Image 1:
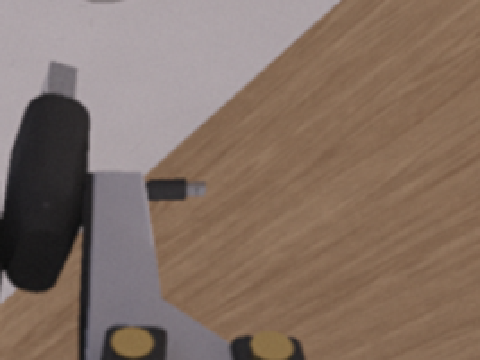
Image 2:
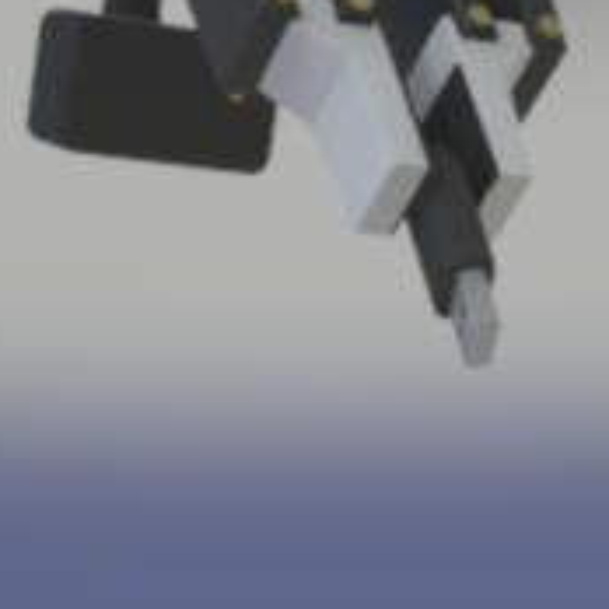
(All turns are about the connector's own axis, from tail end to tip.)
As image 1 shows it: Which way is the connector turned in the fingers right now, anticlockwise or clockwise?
clockwise
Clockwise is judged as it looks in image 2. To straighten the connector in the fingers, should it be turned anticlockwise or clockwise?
clockwise
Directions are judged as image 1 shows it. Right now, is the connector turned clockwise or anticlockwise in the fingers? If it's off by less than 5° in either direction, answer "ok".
clockwise
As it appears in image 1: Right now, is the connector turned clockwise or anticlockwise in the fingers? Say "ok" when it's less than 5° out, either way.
clockwise
